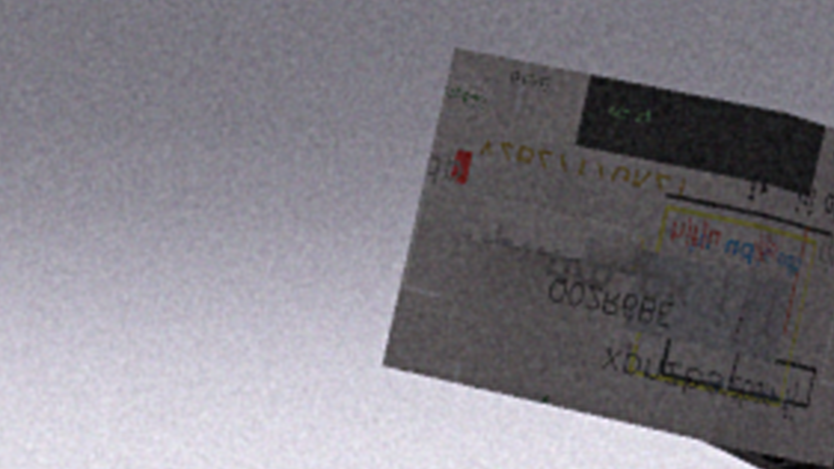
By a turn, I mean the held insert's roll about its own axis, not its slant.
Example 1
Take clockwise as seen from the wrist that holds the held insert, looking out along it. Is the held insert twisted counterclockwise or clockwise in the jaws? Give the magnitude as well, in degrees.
20° counterclockwise

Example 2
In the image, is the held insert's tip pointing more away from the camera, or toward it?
toward
